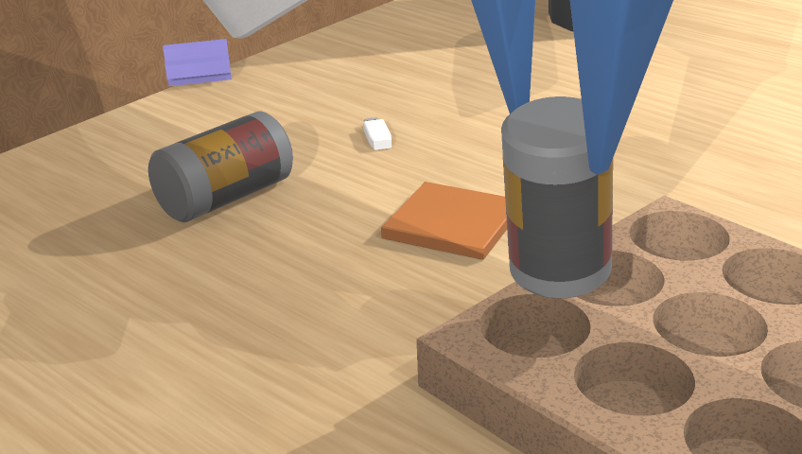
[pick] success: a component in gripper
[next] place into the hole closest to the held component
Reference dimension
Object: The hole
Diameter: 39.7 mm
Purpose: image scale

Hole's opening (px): [534, 324]
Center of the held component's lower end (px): [560, 269]
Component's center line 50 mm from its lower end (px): [557, 151]
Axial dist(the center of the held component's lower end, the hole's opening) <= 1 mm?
No
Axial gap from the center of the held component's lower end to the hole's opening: 18.7 mm
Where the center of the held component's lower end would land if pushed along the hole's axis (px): [558, 312]
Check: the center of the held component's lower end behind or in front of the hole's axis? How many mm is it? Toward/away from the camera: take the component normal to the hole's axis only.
Behind, 8.1 mm
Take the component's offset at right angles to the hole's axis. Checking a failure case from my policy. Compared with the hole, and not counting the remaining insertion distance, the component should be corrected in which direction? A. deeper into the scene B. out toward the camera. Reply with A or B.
B
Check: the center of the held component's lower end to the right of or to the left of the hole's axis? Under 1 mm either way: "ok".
Right
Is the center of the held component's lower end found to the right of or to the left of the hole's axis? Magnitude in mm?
Right, 8.5 mm
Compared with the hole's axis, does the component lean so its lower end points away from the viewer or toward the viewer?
Away
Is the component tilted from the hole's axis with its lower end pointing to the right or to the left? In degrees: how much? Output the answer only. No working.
Right, 3°
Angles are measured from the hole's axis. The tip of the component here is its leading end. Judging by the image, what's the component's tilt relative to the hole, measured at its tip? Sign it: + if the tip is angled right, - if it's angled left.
3°
